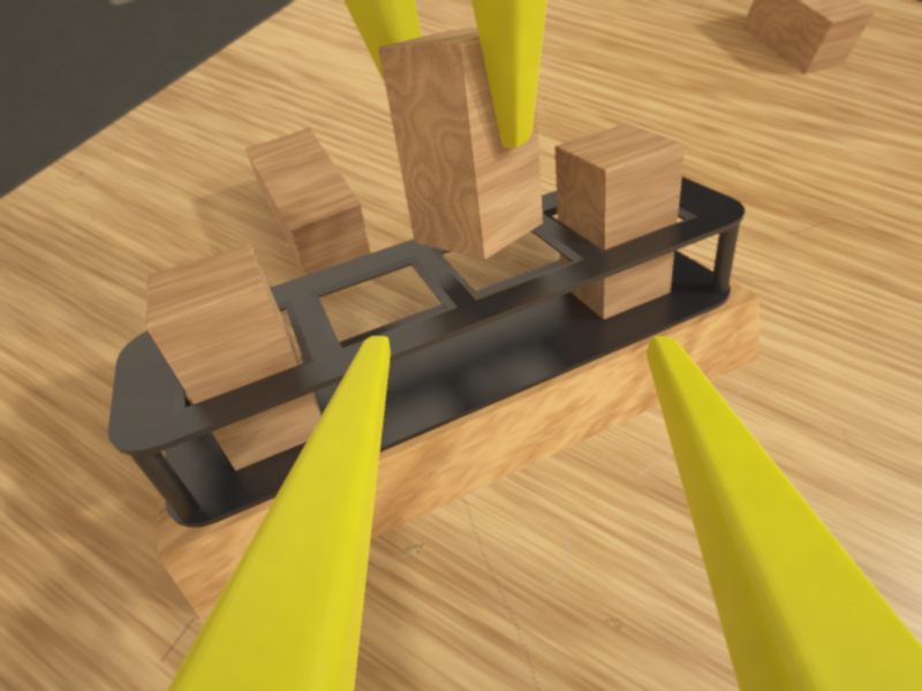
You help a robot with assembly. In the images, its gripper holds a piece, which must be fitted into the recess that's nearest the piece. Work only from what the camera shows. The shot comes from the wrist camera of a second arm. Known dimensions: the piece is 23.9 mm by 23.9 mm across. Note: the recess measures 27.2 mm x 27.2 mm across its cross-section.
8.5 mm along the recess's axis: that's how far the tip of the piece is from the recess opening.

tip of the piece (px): (478, 233)
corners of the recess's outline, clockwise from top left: (439, 250), (523, 221), (573, 258), (480, 293)
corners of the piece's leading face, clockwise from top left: (414, 243), (473, 211), (542, 224), (485, 260)
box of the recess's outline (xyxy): [439, 221, 573, 293]
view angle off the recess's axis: 60 degrees
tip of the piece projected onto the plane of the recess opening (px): (482, 261)
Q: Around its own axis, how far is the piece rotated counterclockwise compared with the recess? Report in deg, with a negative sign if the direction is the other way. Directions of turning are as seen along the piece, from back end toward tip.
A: +26
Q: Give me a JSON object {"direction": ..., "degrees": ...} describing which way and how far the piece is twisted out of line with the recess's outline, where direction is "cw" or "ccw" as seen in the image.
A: {"direction": "ccw", "degrees": 26}
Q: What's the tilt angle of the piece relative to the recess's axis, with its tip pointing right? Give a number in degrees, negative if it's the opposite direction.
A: -1
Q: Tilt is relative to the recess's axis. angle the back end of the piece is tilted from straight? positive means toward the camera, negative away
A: -5°
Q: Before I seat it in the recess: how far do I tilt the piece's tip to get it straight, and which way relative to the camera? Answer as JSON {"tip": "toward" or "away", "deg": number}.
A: {"tip": "away", "deg": 5}
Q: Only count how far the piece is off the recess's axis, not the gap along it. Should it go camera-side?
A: No.
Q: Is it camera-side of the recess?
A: Yes.
